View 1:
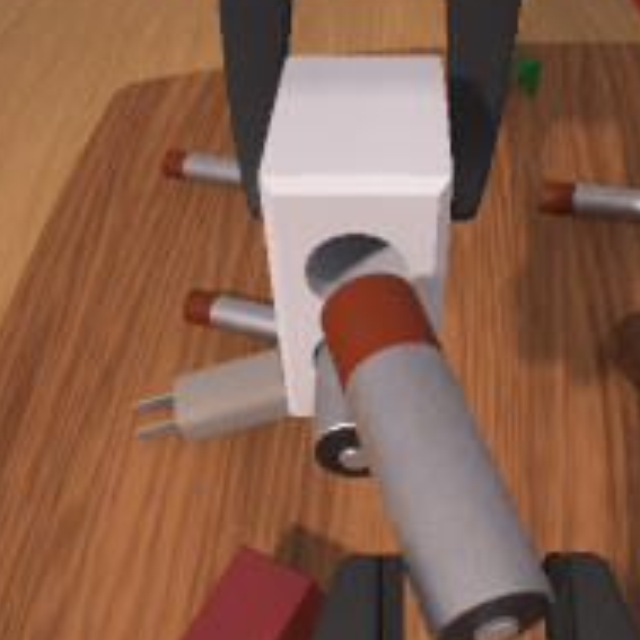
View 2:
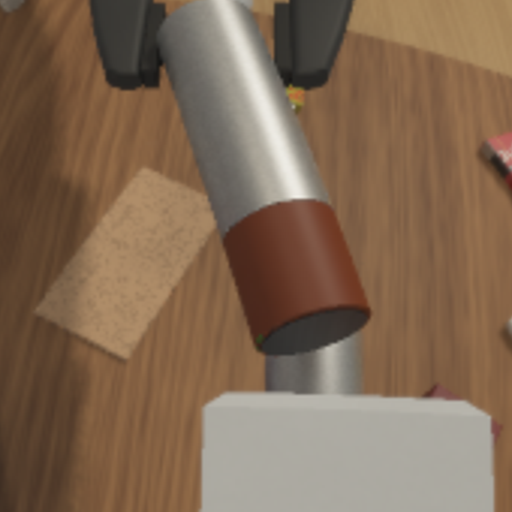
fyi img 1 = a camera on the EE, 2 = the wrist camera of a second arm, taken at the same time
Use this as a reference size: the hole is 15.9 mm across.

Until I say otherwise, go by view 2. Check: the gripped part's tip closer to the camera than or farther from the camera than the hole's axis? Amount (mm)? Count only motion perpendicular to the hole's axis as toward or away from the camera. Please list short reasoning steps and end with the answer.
View 2: leading end at [314, 334], hole at [330, 430]
View 1: leading end at [368, 310], hole at [356, 273]
Let g be the gap along the axis, d the offset away from view 2's camera, and s the offset to the right in view 2
s ≈ -1.8 mm
In view 2 it looks 11.3 mm out along the axis: 0.97 g - 0.23 d = 11.3
In view 1 it looks 5.0 mm out along the axis: 0.67 g + 0.75 d - 0.04 s = 5.0
Solving: g = 10.9 mm, d = -3.2 mm
Final answer: Closer, 3.2 mm

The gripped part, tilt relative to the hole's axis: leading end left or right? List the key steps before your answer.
Leading end at [314, 334]
50 mm back along its center line: [205, 30]
If it were straight, that would be at [306, 24]
The difference has a component of 100.5 px left
At about 7.03 px/mm, that's 100.5 / 7.03 = 14.3 mm
Its back end leans asin(14.3 / 50) = 17° that way, so its leading end points right
Final answer: Right

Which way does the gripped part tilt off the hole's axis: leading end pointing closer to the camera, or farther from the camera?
Farther

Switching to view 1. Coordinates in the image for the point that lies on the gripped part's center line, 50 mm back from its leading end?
[495, 625]

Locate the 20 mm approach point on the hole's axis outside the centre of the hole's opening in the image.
[351, 371]

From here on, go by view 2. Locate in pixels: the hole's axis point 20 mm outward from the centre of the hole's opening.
[328, 275]

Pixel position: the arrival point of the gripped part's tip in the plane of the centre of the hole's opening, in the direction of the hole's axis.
[314, 424]

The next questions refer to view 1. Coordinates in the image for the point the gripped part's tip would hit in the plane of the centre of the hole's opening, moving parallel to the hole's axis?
[370, 259]

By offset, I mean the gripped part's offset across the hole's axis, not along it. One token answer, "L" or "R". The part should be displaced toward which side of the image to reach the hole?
L
